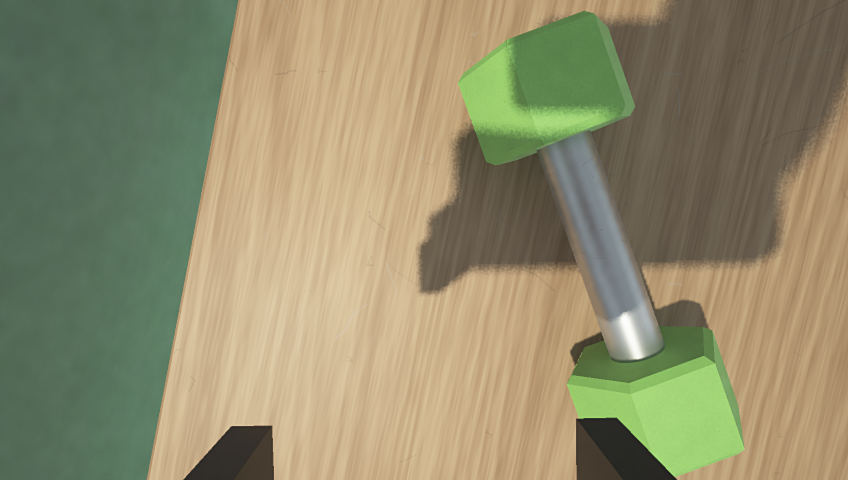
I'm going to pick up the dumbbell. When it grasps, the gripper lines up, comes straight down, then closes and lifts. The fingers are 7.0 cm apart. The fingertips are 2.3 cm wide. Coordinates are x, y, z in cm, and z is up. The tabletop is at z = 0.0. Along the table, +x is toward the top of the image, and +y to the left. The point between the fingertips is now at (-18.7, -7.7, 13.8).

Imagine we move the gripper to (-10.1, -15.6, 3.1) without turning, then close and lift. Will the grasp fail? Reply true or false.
true
